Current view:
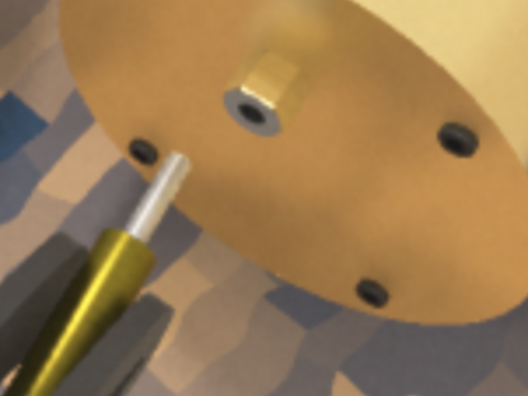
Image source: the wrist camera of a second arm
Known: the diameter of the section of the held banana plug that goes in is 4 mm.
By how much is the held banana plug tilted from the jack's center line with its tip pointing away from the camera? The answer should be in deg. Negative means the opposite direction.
1
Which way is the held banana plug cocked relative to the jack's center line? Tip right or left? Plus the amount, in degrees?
left, 4 degrees
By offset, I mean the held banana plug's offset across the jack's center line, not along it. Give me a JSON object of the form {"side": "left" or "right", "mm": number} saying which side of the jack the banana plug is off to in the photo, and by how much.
{"side": "left", "mm": 4.8}
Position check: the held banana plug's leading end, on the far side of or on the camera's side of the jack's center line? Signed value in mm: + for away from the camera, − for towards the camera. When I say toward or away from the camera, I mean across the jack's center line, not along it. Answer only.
18.4
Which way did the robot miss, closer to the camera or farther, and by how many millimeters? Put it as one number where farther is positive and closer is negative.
+18.4 mm
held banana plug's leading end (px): (181, 158)
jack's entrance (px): (251, 113)
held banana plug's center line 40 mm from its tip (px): (57, 367)
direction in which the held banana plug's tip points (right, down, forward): [0.48, -0.71, 0.52]
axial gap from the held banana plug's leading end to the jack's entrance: 3.6 mm
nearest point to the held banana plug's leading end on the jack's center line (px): (239, 131)
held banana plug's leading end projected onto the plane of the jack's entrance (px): (193, 142)
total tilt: 5 degrees
